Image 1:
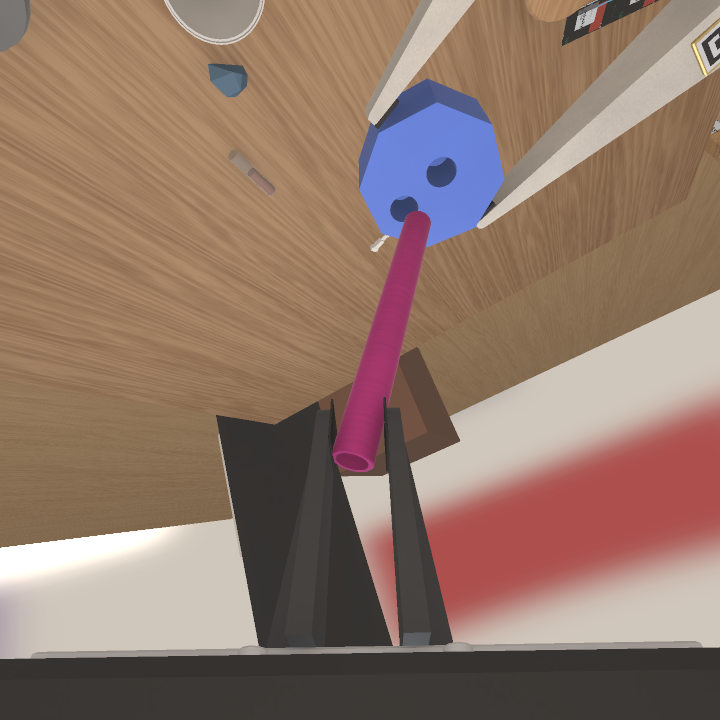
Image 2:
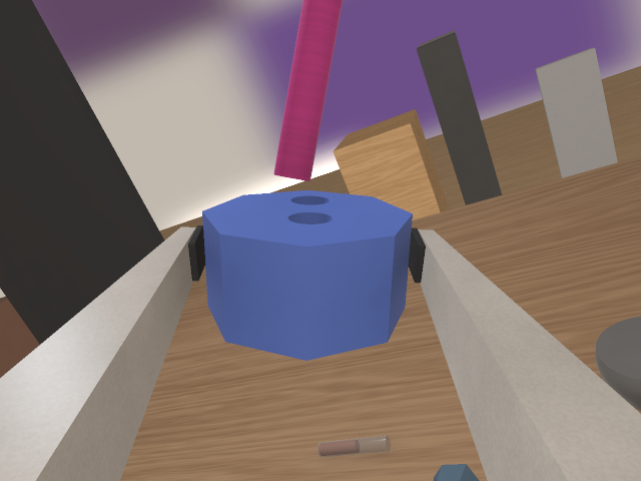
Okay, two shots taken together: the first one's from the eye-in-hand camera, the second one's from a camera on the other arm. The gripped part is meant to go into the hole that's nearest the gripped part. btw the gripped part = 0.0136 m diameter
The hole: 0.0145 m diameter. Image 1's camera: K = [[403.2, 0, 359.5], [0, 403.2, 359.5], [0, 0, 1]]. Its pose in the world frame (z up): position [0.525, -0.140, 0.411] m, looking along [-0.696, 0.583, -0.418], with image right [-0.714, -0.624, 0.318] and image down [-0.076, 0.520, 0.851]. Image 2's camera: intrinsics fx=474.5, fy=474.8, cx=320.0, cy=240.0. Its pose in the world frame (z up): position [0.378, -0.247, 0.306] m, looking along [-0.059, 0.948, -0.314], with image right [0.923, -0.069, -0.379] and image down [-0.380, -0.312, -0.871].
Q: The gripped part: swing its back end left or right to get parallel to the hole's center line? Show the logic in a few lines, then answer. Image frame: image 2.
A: Tip at (292, 178)
50 mm back along its center line: (316, 37)
If it were straight, that would be at (291, 28)
The difference has a component of 24.8 px right
At about 2.93 px/mm, that's 24.8 / 2.93 = 8.5 mm
Its back end leans asin(8.5 / 50) = 10° that way, so its tip points left
So: Left
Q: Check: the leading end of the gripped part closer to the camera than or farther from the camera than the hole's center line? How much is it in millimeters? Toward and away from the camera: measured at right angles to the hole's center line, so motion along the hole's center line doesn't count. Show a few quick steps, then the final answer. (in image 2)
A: Image 2: tip at (292, 178), hole at (310, 200)
Image 1: tip at (417, 223), hole at (404, 209)
Let g be the gap along the axis, d the offset away from image 2's camera, and s the offset to the right in image 2
s ≈ -6.7 mm
In image 2 it looks 7.9 mm out along the axis: 0.97 g + 0.23 d = 7.9
In image 1 it looks 5.5 mm across the axis (right is positive): -0.8 d - 0.59 s = 5.5
Solving: g = 8.6 mm, d = -1.9 mm
So: Closer, 1.9 mm
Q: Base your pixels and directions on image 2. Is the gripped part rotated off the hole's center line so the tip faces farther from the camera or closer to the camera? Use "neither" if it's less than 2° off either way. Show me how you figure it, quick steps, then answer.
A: If it were straight, the gripped part would be seen about 79° from end-on
It's seen about 90° from end-on
Its back end leans 90 - 79 = 11° farther from the camera, so its tip points closer to the camera
So: Closer
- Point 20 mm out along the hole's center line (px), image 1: (407, 230)
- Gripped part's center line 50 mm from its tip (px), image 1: (400, 285)
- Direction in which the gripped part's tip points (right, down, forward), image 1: [0.24, -0.75, 0.62]
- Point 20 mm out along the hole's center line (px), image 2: (310, 146)
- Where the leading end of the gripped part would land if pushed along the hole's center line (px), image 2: (292, 201)
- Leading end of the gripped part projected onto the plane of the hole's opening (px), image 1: (415, 214)
